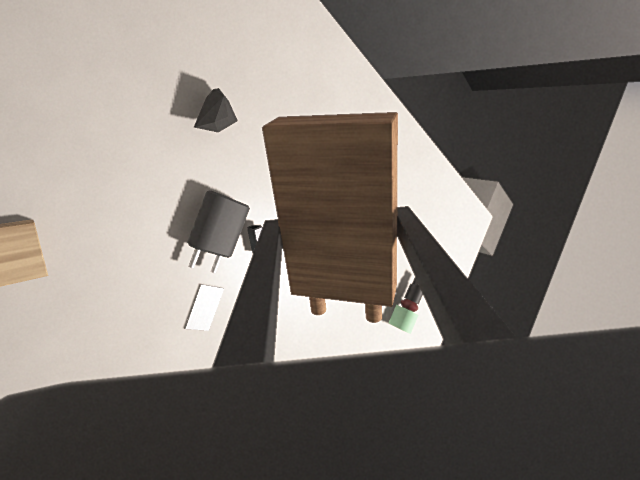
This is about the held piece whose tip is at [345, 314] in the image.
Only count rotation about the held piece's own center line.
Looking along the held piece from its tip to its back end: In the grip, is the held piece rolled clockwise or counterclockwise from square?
Counterclockwise
